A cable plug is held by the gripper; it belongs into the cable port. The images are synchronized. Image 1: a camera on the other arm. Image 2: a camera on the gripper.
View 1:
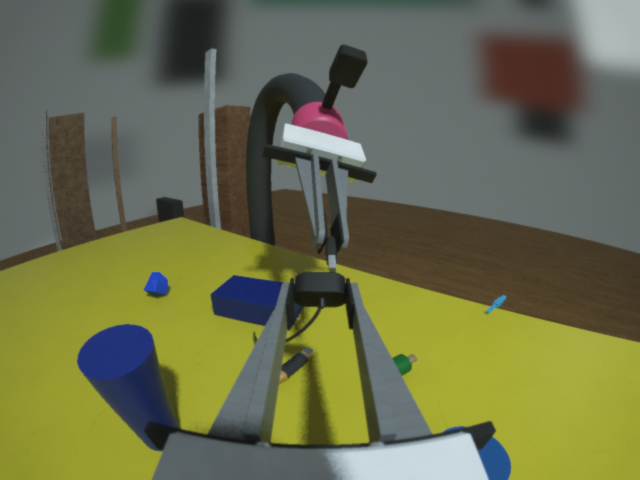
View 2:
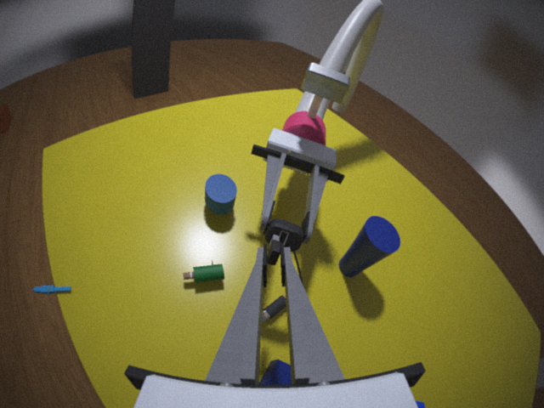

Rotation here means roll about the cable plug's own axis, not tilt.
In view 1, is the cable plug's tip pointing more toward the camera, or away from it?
Toward
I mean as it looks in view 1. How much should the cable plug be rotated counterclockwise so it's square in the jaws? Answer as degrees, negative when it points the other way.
-20
